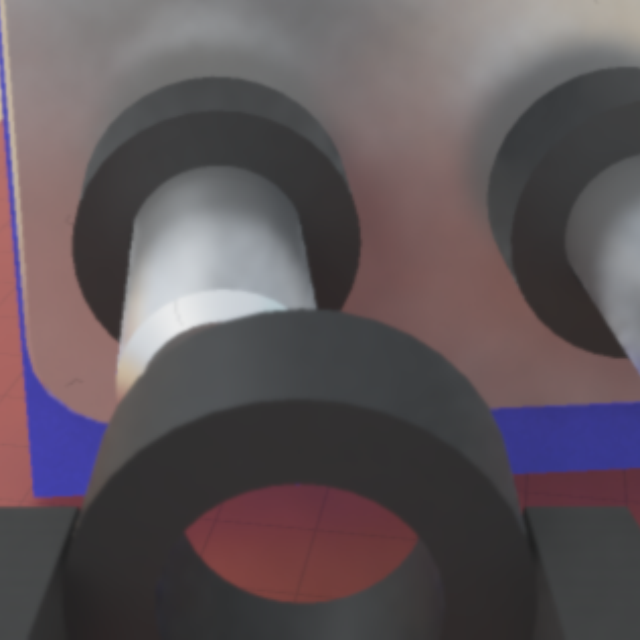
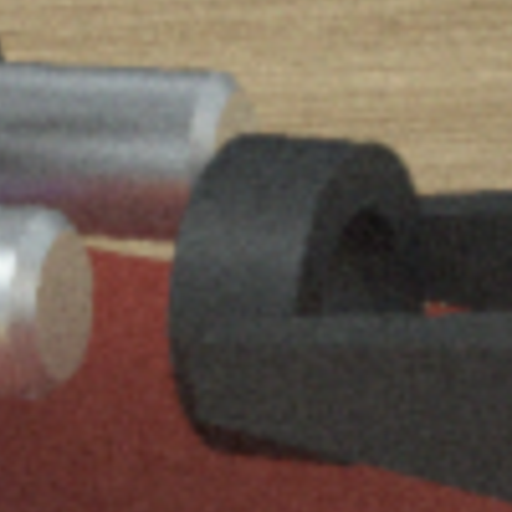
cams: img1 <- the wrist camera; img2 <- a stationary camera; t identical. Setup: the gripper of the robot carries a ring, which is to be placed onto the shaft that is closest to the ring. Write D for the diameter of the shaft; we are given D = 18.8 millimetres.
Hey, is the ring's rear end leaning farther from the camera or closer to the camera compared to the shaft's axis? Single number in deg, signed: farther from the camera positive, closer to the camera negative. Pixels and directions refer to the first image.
-1

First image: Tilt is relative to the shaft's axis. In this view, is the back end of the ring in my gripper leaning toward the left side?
Yes

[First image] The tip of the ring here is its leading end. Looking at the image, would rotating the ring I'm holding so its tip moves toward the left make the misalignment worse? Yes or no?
No
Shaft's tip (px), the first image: (223, 397)
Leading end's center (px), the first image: (303, 496)
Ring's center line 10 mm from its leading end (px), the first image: (300, 577)
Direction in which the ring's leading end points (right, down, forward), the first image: [0.00, -0.32, 0.95]
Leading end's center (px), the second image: (238, 294)
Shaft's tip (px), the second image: (64, 305)
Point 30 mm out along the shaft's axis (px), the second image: (350, 324)
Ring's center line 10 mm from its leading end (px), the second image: (329, 302)
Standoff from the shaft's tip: 16.2 mm
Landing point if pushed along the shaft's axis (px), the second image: (86, 284)
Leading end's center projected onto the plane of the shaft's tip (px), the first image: (289, 391)
